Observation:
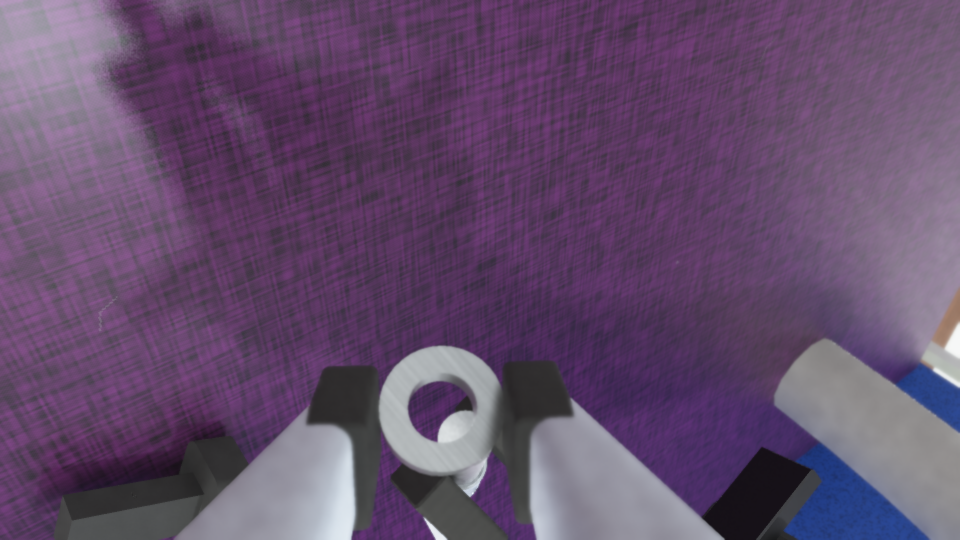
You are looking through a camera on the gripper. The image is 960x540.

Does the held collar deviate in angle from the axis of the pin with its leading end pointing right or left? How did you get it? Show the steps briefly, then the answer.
Leading end at [440, 413]
10 mm back along its center line: [444, 403]
If it were straight, that would be at [440, 403]
The difference has a component of 3.3 px right
At about 5.97 px/mm, that's 3.3 / 5.97 = 0.6 mm
Its rear end leans asin(0.6 / 10) = 3° that way, so its leading end points left
Final answer: left

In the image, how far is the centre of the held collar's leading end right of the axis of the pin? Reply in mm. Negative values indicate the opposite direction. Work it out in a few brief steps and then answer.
Leading end at [440, 413], pin at [465, 438]
Gap along the axis ≈ 16.2 mm
Pushed straight on, it lands at [439, 428]
Its miss has a component of 26.4 px left
Scale that way ≈ 5.05 px/mm
Offset = 26.4 / 5.05 = 5.2 mm
Final answer: -5.2

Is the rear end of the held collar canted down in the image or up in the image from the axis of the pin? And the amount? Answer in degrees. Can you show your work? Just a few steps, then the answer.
Leading end at [440, 413]
10 mm back along its center line: [444, 403]
If it were straight, that would be at [440, 403]
The difference has a component of 0.1 px up in the image
At about 5.95 px/mm, that's 0.1 / 5.95 = 0.0 mm
Its rear end leans asin(0.0 / 10) = 0° that way
Final answer: 0°

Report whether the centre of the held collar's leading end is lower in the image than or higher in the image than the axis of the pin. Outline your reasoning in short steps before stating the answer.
Leading end at [440, 413], pin at [465, 438]
Gap along the axis ≈ 16.2 mm
Pushed straight on, it lands at [439, 428]
Its miss has a component of 10.2 px up in the image
Scale that way ≈ 5.1 px/mm
Offset = 10.2 / 5.1 = 2.0 mm
Final answer: higher

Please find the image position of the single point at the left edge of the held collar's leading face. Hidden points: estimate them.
[379, 412]

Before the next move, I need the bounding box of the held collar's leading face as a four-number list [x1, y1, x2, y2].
[379, 355, 499, 475]

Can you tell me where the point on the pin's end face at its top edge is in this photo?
[466, 410]

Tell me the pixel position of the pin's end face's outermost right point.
[493, 438]

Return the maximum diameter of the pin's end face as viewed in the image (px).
56 px

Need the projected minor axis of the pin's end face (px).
55 px

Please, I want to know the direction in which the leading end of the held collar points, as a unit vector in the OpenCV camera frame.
[-0.11, 0.34, 0.93]

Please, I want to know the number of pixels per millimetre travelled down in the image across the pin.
5.1

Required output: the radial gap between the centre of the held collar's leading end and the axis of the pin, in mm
5.6 mm
